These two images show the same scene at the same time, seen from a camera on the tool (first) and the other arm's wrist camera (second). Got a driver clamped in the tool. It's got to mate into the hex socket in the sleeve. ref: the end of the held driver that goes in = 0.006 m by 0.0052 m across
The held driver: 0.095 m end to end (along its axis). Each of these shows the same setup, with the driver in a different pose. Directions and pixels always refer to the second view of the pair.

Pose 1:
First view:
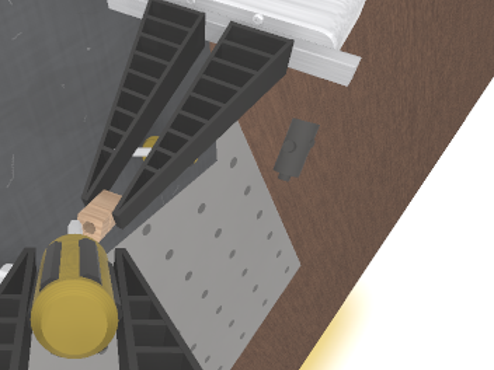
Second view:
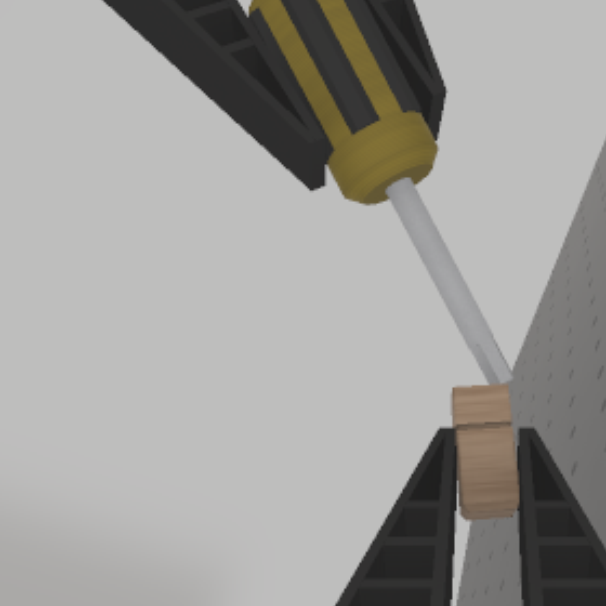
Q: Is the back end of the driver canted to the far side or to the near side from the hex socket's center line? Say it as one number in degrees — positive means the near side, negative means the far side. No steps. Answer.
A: 24
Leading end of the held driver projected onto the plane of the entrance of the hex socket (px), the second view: [504, 393]

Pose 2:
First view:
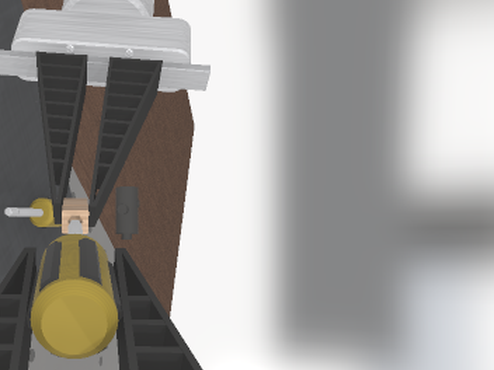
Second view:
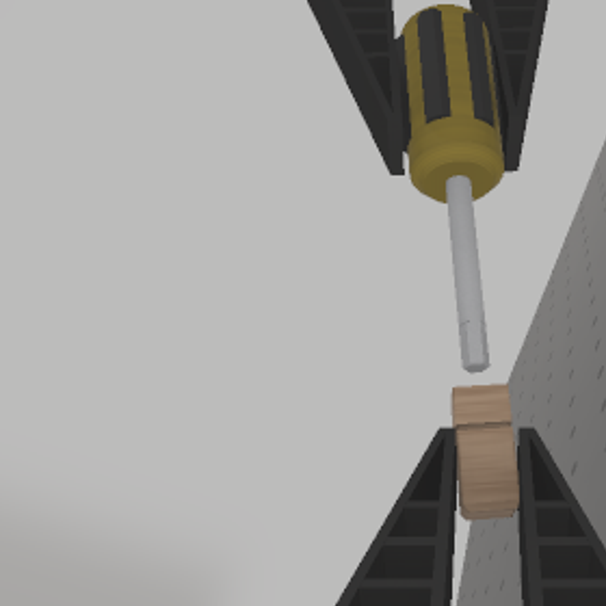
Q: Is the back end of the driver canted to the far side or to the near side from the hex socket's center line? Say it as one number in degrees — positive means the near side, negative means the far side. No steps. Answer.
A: 0
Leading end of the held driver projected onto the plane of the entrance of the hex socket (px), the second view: [478, 394]

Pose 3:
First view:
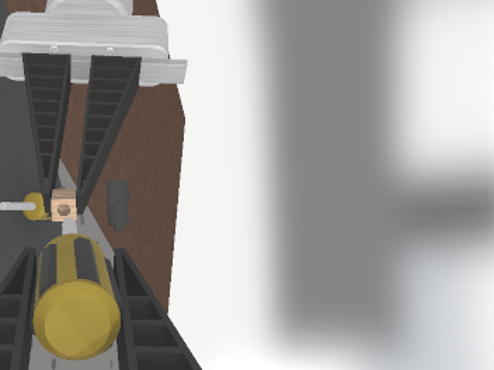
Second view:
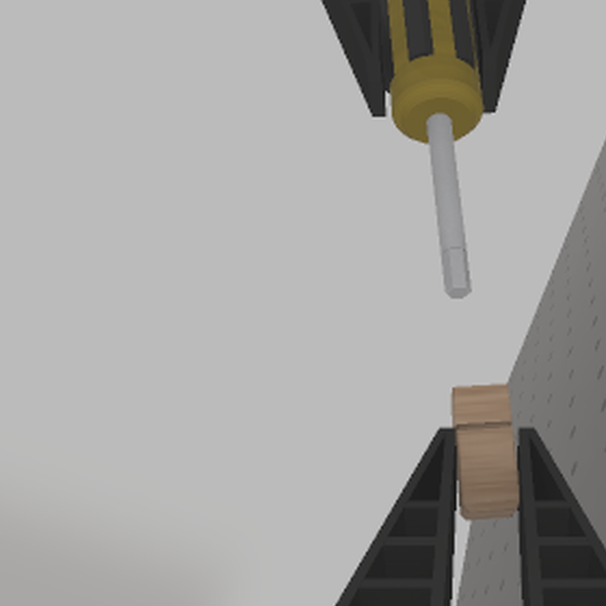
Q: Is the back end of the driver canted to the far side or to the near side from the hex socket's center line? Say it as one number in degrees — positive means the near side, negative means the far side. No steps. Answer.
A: -1
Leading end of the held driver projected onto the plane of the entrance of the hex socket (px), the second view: [467, 395]

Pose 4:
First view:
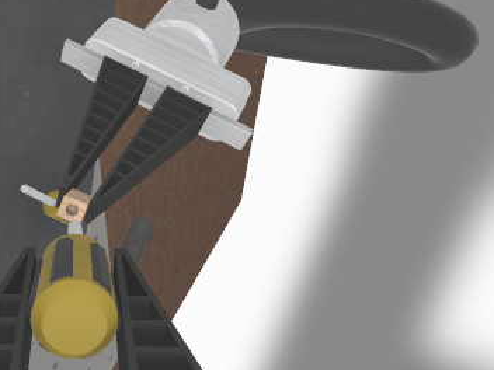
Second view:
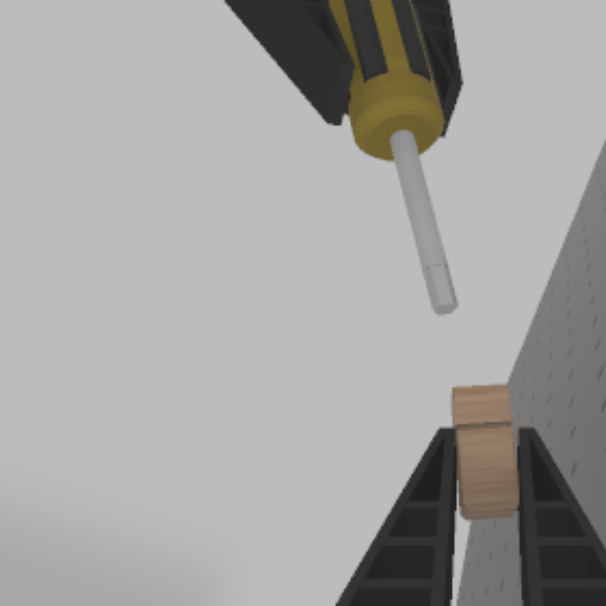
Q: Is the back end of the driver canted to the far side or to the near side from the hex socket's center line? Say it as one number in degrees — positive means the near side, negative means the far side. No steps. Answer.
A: 0
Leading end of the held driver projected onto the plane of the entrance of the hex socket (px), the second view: [453, 398]

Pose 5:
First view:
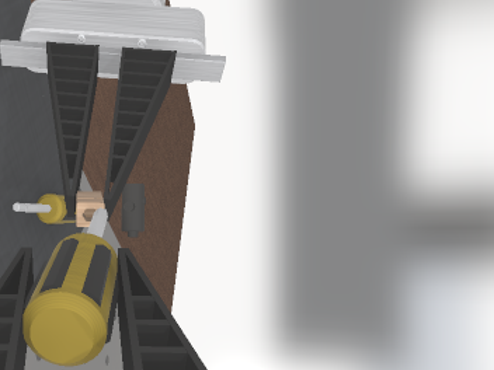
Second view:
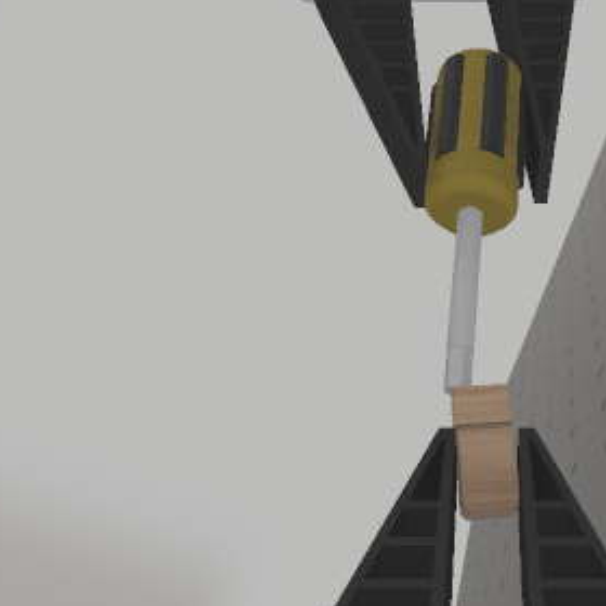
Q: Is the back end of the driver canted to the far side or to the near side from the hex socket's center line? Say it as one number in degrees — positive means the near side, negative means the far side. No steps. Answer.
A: -6
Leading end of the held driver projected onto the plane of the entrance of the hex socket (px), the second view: [457, 394]

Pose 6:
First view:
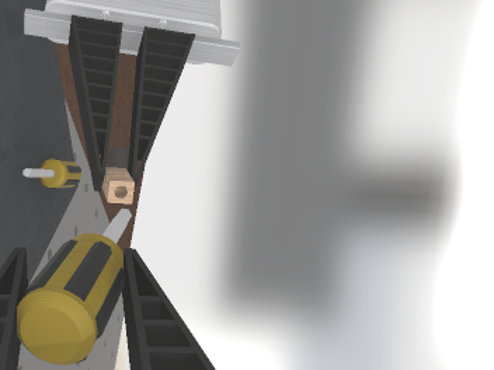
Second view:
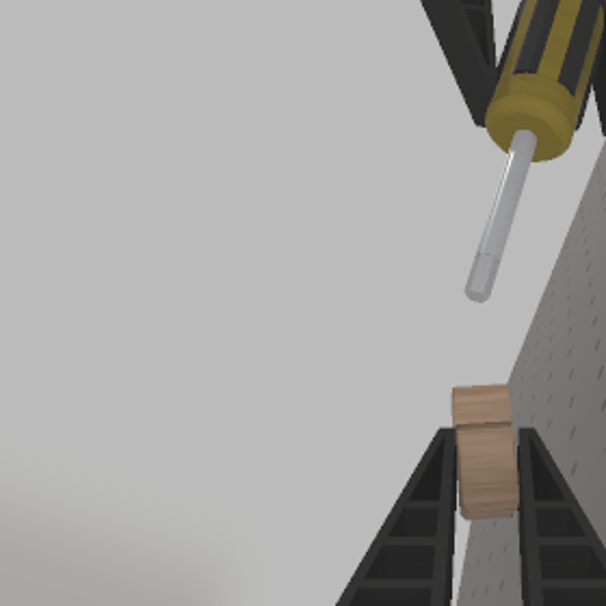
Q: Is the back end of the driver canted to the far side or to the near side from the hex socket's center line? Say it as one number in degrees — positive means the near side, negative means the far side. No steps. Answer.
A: -4
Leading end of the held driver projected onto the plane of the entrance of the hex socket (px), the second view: [486, 398]
